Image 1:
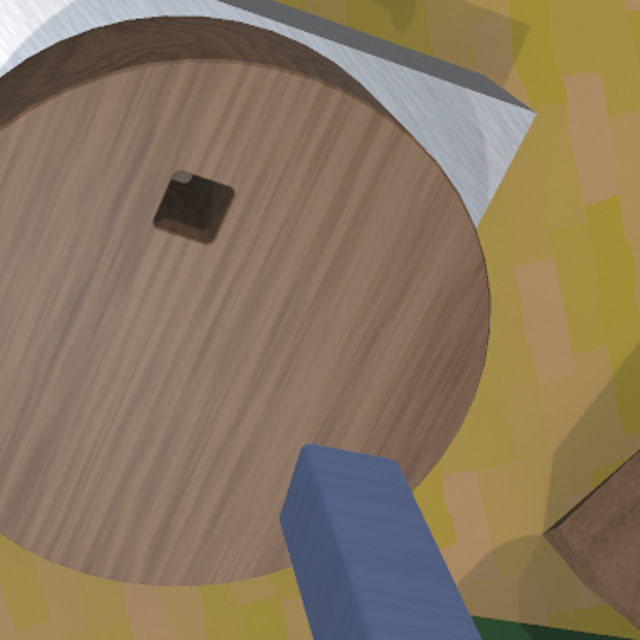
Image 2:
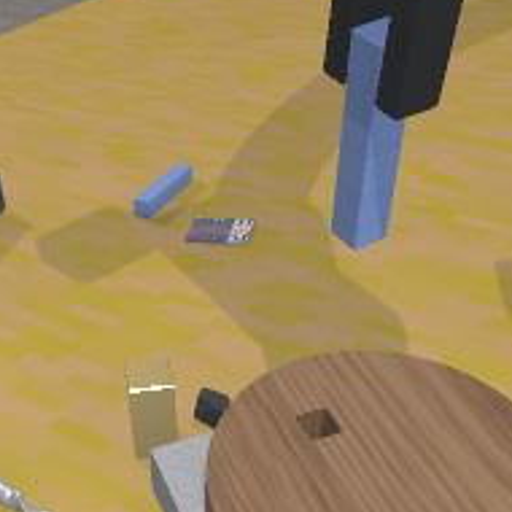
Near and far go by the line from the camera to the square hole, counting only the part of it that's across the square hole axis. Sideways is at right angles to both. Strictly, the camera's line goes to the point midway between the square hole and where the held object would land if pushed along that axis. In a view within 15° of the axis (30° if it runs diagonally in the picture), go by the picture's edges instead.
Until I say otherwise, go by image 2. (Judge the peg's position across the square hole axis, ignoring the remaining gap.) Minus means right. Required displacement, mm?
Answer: 1 mm
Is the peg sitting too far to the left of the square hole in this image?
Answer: No
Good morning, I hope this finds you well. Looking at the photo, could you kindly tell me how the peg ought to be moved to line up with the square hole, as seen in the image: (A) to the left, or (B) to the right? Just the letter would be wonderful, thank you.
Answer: A
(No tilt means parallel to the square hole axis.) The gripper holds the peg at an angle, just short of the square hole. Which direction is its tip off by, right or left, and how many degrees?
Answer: Right, 2 degrees
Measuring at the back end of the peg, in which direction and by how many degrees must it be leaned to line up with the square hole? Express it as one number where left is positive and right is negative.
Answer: -2°
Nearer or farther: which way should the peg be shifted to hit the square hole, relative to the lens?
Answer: Nearer
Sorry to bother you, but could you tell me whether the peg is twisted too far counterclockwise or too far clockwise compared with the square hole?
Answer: Counterclockwise
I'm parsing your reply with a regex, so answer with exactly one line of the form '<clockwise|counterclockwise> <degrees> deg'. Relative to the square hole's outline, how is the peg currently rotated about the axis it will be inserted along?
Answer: counterclockwise 9 deg
